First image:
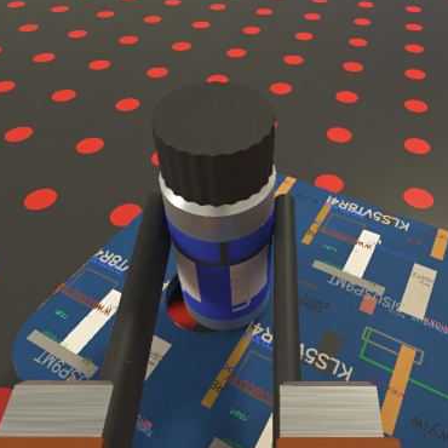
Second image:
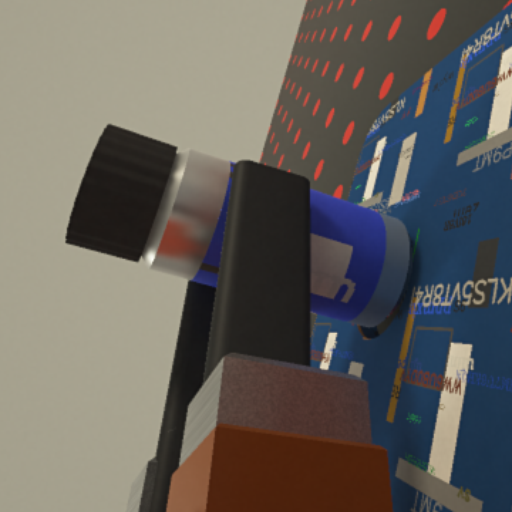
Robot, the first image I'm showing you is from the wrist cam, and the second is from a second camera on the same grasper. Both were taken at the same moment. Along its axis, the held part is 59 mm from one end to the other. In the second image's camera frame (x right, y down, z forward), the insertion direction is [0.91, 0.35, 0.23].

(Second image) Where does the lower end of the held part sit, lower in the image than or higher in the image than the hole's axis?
higher
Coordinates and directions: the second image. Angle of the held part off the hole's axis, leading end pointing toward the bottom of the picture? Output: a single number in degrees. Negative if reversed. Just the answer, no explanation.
-2.2
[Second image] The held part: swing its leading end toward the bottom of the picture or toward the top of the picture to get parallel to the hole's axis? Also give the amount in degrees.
2.2° down
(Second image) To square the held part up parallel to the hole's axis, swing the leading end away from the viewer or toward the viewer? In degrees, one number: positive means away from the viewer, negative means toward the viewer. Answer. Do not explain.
-3.4
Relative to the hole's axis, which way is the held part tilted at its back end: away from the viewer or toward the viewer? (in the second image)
toward
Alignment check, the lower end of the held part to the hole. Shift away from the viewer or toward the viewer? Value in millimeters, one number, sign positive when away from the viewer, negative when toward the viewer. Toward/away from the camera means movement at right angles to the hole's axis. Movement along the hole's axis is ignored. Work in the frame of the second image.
4.8
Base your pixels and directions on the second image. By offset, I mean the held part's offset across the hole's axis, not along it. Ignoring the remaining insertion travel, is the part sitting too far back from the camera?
No.
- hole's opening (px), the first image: (210, 292)
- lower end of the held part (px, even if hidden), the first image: (227, 293)
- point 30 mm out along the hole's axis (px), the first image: (199, 215)
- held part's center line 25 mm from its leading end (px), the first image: (223, 236)
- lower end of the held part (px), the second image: (387, 273)
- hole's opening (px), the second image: (382, 281)
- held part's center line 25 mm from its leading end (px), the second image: (274, 239)
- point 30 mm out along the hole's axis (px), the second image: (250, 235)
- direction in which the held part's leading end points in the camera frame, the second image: [0.91, 0.31, 0.29]
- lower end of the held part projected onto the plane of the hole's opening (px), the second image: (393, 276)
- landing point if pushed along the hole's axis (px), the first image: (227, 297)
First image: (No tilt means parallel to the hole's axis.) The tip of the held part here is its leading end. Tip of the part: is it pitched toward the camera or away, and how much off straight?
Away, 4.0°
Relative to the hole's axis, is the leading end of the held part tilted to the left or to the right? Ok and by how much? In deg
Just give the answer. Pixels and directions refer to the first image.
0.5° left
